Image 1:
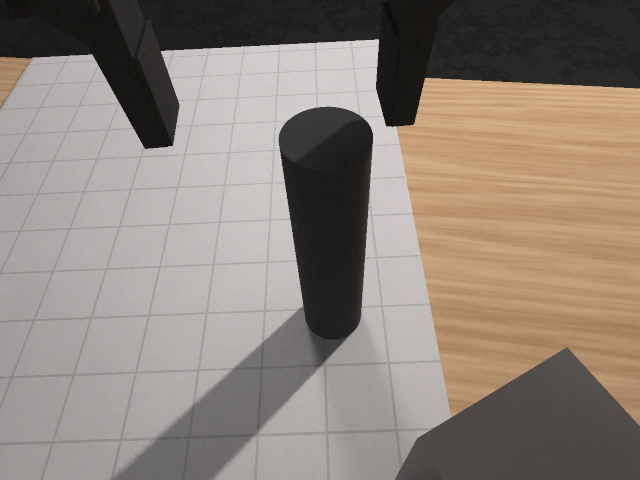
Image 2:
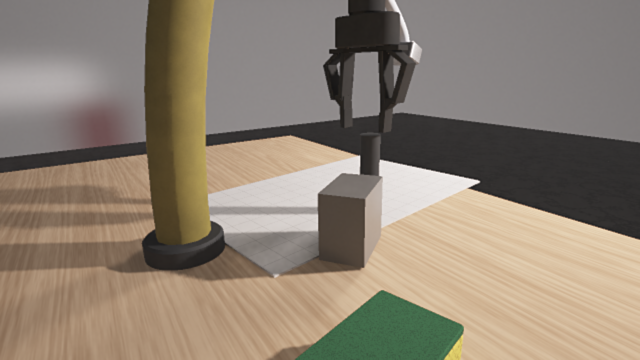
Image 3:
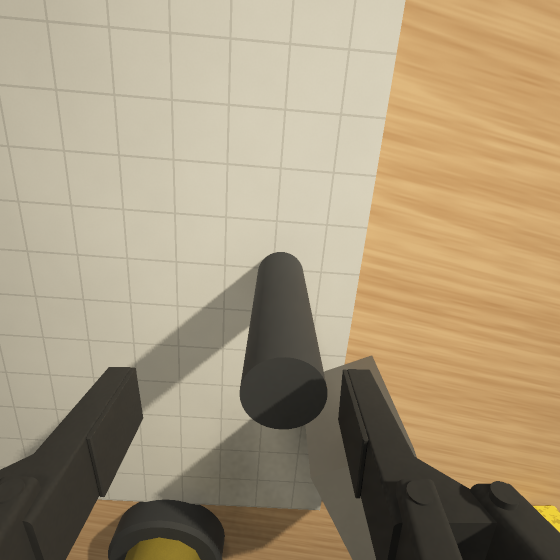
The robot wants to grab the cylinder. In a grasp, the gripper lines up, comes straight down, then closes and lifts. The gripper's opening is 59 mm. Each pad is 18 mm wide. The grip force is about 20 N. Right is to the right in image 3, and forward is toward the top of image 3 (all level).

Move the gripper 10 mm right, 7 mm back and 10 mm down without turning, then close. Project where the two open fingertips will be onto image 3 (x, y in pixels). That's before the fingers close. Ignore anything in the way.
[185, 389] and [364, 390]

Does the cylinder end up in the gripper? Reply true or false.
true

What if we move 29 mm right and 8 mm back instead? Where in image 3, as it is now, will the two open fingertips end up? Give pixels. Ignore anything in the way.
[238, 415] and [432, 417]

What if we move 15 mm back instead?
[147, 434] and [337, 435]

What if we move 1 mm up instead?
[138, 396] and [340, 397]

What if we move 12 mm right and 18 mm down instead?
[193, 358] and [366, 360]
